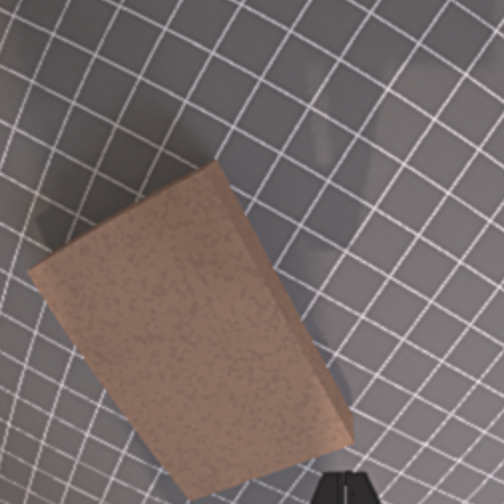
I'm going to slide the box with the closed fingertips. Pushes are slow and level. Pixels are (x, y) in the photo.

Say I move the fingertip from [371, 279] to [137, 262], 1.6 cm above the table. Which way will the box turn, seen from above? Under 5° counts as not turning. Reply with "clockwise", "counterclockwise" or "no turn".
counterclockwise
